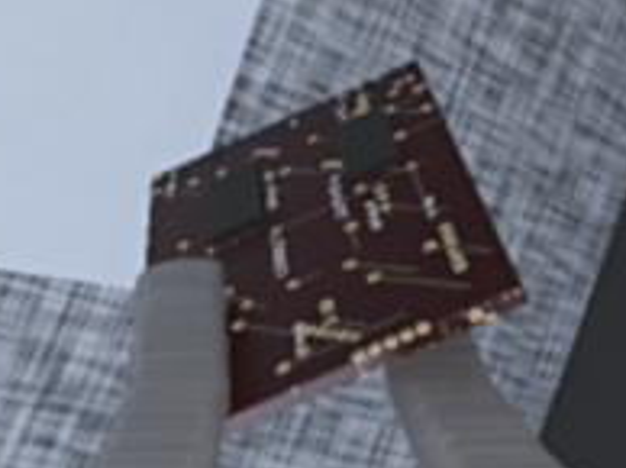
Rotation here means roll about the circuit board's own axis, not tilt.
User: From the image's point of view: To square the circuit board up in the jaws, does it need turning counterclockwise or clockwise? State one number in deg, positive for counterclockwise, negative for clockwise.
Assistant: -24
